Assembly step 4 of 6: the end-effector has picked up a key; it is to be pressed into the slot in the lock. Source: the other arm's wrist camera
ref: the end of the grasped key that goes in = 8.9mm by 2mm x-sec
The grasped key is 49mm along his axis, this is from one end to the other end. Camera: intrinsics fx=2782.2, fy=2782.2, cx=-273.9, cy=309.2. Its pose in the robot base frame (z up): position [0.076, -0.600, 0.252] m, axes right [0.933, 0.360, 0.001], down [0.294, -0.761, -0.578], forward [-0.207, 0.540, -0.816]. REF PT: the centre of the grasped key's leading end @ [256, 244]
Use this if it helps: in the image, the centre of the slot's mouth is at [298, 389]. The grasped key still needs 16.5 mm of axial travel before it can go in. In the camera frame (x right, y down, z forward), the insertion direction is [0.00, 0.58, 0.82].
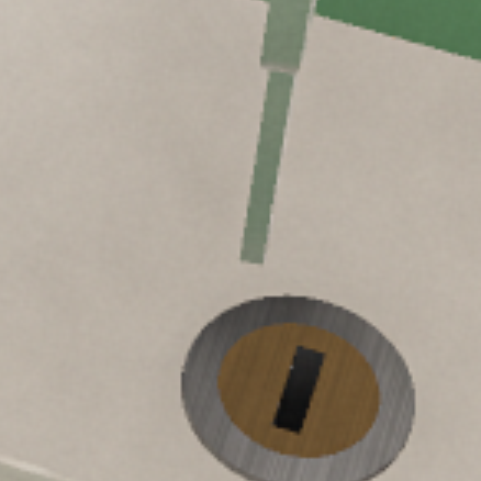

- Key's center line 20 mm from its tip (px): [280, 96]
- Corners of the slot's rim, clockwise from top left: [297, 345], [325, 354], [300, 434], [271, 425]
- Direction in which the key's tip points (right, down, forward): [0.05, 0.59, 0.80]
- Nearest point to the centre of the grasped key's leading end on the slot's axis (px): [330, 284]
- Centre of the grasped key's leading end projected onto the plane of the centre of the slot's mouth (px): [228, 350]
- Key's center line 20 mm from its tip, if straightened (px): [294, 99]

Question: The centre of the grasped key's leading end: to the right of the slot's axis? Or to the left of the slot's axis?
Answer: Left

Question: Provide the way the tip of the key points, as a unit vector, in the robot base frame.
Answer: [0.06, 0.00, -1.00]

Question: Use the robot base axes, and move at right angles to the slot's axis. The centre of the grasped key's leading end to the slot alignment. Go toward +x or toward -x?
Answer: +x

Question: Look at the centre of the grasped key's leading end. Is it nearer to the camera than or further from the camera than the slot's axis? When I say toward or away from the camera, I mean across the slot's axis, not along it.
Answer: Further

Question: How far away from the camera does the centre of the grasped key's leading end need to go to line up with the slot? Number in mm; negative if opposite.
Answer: -2

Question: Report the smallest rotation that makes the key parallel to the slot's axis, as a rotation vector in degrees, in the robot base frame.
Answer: [0, 3, 0]

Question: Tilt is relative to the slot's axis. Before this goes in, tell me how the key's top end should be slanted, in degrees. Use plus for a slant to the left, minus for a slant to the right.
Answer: -3.3°

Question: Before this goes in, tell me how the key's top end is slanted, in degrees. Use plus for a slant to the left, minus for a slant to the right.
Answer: +3.3°

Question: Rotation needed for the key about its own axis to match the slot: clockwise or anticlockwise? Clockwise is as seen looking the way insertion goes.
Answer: Clockwise

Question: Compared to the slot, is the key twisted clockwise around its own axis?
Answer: No
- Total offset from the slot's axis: 7 mm
